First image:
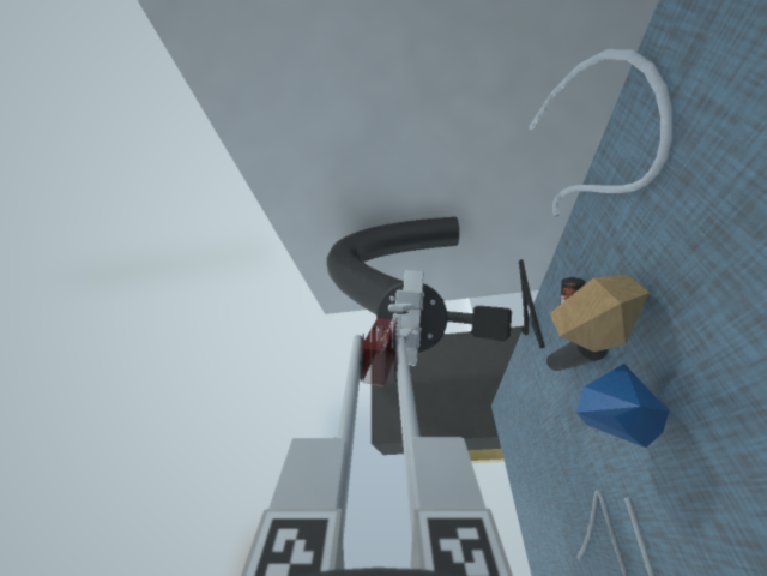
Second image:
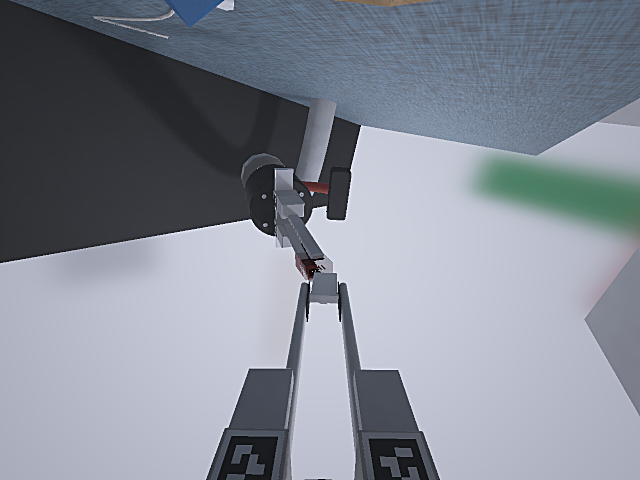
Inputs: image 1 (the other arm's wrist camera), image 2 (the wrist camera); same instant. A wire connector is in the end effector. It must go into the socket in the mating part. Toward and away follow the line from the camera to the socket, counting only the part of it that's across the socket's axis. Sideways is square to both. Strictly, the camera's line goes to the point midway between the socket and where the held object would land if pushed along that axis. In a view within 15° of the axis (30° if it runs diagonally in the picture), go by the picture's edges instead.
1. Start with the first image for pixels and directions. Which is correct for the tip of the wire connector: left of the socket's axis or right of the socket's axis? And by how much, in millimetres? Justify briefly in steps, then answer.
Tip at [396, 327], socket at [386, 336]
Gap along the axis ≈ 14.3 mm
Pushed straight in, it lands at [391, 338]
Its miss has a component of 5.7 px right
Scale that way ≈ 1.82 px/mm
Offset = 5.7 / 1.82 = 3.1 mm
Answer: Right, 3.1 mm
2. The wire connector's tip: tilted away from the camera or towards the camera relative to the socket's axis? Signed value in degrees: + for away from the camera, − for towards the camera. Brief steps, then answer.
Tip at [396, 327]
20 mm back along its center line: [396, 325]
If it were straight, that would be at [401, 313]
The difference has a component of 11.8 px away from the camera
At about 1.36 px/mm, that's 11.8 / 1.36 = 8.7 mm
Its tail end leans asin(8.7 / 20) = 26° that way, so its tip points towards the camera
Answer: -26
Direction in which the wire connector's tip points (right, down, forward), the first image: [-0.05, -0.08, -1.00]
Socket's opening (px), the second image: [319, 271]
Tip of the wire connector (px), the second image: [325, 275]
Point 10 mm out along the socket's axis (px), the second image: [324, 276]
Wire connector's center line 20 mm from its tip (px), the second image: [324, 294]
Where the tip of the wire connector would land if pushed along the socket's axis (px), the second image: [318, 267]
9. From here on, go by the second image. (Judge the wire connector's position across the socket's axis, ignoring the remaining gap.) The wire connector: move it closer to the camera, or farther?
Farther
